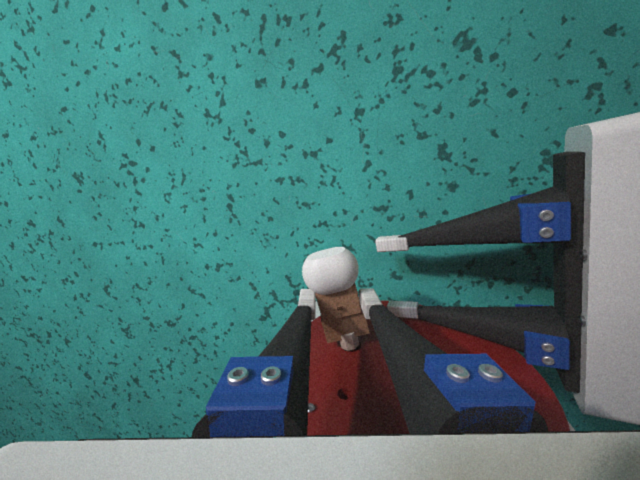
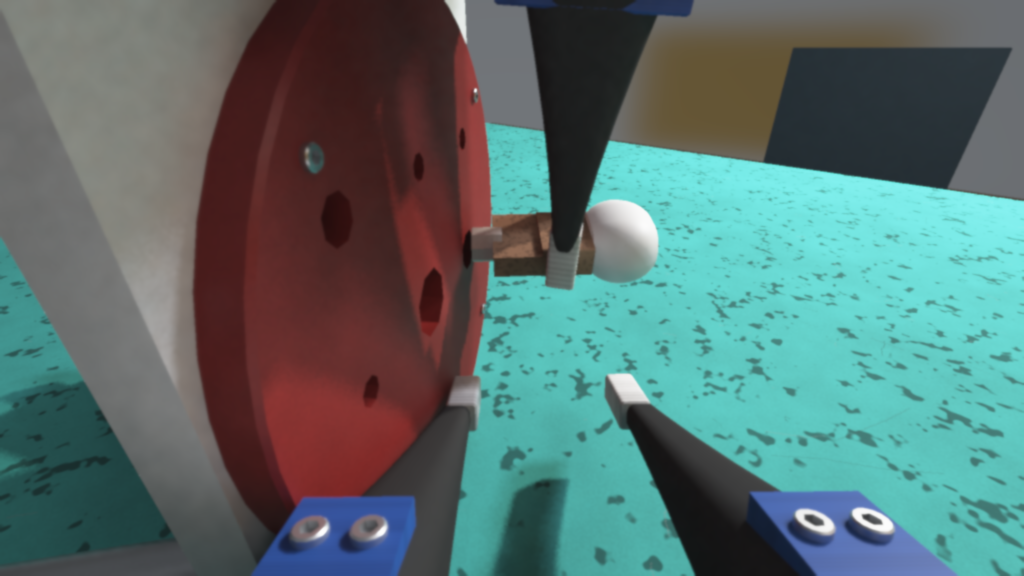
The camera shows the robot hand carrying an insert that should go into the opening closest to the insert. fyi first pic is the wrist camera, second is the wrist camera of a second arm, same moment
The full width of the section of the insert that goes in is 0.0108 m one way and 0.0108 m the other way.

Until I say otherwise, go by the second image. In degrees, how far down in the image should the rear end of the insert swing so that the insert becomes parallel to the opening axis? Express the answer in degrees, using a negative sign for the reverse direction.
6
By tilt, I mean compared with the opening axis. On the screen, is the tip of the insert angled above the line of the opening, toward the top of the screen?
No
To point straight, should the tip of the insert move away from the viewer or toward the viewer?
away
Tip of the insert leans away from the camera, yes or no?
No
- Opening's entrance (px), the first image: [350, 344]
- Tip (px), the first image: [350, 344]
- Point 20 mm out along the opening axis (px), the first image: [351, 315]
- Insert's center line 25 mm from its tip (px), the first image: [340, 307]
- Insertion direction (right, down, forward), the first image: [0.02, 0.96, 0.27]
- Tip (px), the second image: [472, 245]
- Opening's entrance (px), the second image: [468, 249]
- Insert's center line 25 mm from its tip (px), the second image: [546, 242]
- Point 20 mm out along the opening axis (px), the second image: [527, 254]
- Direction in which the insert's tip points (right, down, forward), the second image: [-1.00, 0.03, -0.05]
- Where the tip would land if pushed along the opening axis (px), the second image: [467, 244]
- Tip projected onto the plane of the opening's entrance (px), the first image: [350, 346]
